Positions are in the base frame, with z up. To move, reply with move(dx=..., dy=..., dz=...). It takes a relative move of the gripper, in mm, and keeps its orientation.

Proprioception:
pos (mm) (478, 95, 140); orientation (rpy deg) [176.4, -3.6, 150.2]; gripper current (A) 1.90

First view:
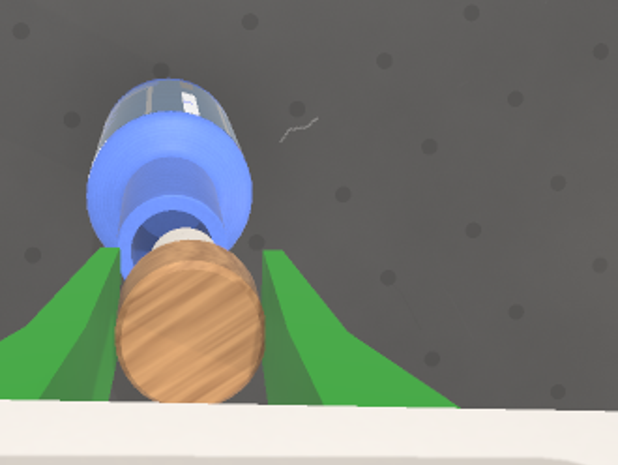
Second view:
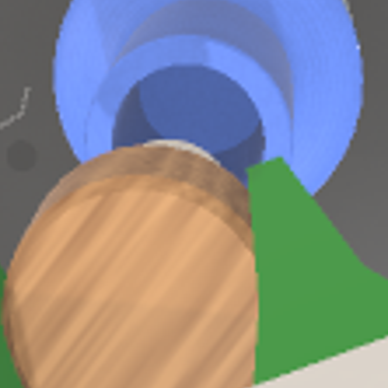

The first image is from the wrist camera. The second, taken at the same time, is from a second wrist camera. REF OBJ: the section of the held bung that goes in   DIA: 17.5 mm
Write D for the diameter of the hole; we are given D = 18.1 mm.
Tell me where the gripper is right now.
(478, 95, 140)

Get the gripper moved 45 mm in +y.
move(dx=0, dy=45, dz=0)
